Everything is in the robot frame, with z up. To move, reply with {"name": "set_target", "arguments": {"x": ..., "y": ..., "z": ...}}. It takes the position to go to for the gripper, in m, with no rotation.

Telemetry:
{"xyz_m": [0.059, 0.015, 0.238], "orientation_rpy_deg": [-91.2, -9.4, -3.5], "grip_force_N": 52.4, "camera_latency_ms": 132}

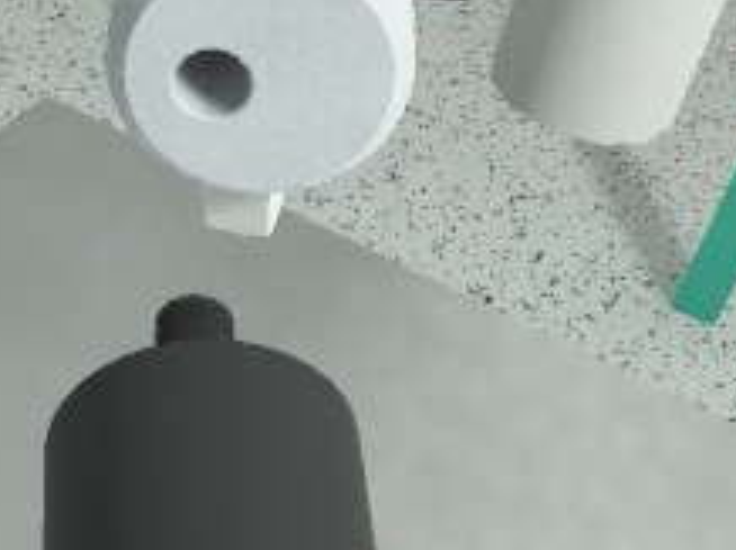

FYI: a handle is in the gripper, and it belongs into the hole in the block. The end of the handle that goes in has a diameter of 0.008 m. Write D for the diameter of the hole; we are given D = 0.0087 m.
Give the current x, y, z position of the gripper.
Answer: [0.059, 0.015, 0.238]
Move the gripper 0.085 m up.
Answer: {"name": "set_target", "arguments": {"x": 0.059, "y": 0.015, "z": 0.323}}
